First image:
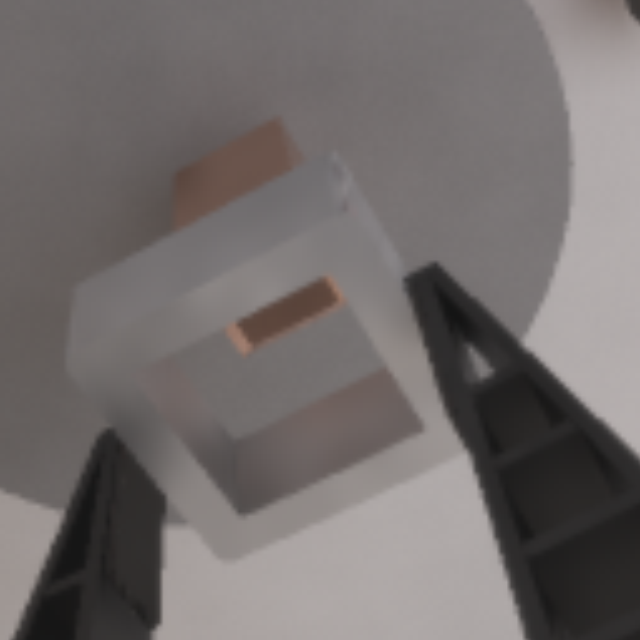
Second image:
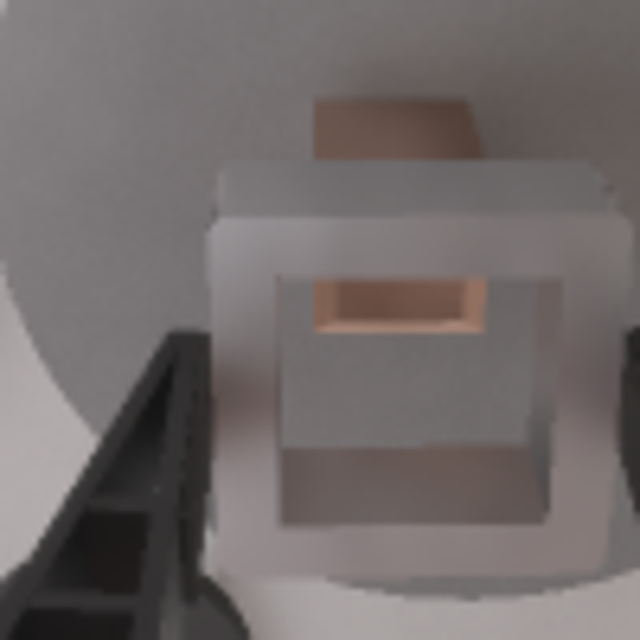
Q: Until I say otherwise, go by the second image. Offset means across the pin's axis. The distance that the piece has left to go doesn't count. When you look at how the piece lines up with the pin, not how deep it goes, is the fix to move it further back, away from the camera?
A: No
